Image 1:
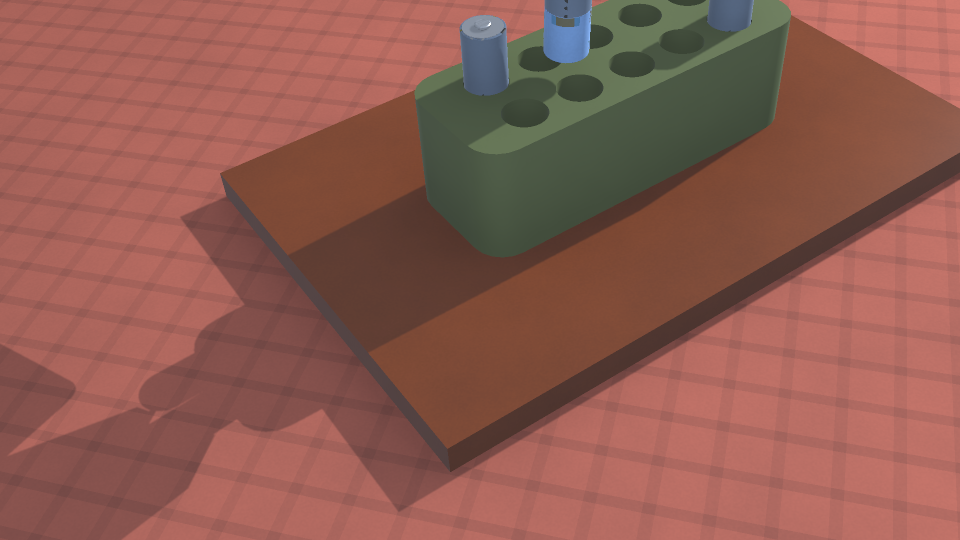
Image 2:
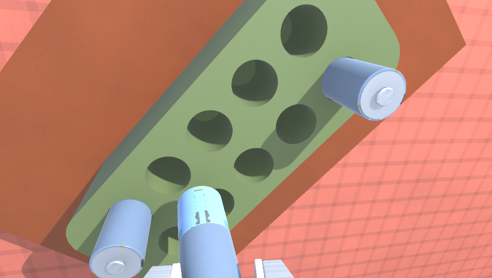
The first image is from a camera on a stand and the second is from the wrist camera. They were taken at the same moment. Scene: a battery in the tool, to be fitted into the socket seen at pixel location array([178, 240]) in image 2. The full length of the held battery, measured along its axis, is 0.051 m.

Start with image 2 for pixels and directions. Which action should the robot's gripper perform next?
Swing the battery's back end 2.6° to the left, pivoting on its leading end. Shift the battery 7.6 mm to the left and 23.6 mm further from the camera. Then slide it straight in.
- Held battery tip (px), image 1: (566, 50)
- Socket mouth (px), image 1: (525, 112)
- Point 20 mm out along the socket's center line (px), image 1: (523, 56)
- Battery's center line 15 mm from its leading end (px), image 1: (567, 9)
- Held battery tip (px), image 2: (199, 203)
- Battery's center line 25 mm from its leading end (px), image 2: (209, 269)
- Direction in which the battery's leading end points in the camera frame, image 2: [-0.25, -0.44, 0.86]
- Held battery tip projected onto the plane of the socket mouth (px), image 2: (198, 188)
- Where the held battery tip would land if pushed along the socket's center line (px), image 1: (566, 72)
